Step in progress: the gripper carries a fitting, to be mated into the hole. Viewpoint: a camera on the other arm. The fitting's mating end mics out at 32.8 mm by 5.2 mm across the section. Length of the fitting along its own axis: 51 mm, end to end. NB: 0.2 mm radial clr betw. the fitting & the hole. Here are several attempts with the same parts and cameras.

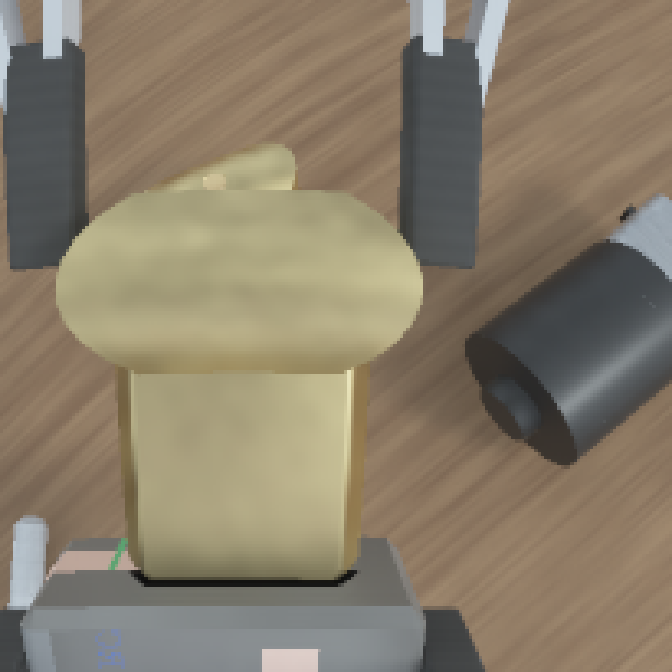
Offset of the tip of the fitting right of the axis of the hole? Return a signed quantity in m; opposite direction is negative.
0.000
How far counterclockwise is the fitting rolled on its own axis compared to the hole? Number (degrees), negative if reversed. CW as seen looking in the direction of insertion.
0

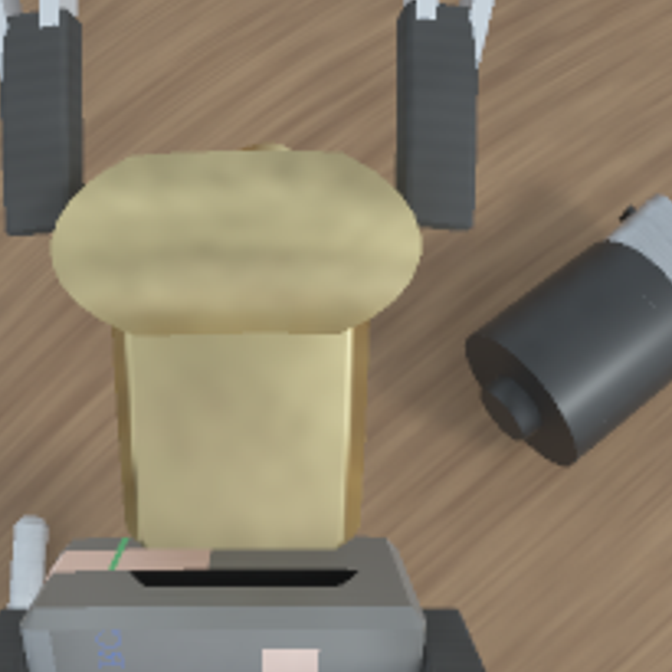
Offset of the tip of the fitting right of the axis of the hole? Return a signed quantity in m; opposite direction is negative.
0.000
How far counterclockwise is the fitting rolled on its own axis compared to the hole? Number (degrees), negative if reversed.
0

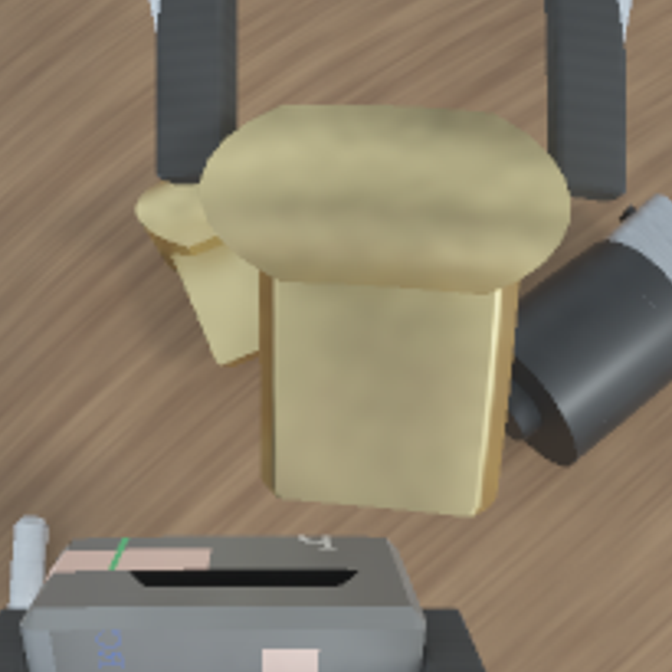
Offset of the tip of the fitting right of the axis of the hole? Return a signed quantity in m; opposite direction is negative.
+0.018
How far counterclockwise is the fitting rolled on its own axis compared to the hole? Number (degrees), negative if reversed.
-12

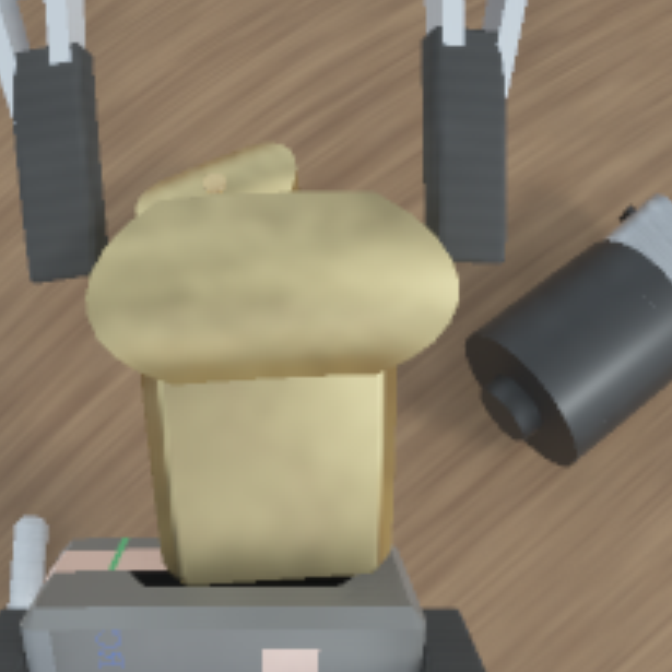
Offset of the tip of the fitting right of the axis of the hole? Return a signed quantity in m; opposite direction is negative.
+0.005
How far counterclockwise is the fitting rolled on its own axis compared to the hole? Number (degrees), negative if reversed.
+3

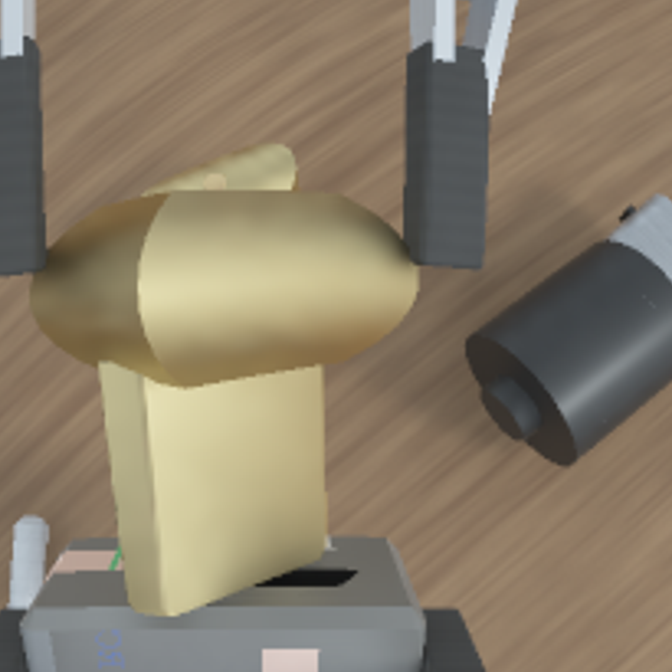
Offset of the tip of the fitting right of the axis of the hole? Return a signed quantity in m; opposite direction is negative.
0.000
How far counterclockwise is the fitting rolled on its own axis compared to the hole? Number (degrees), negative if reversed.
+39
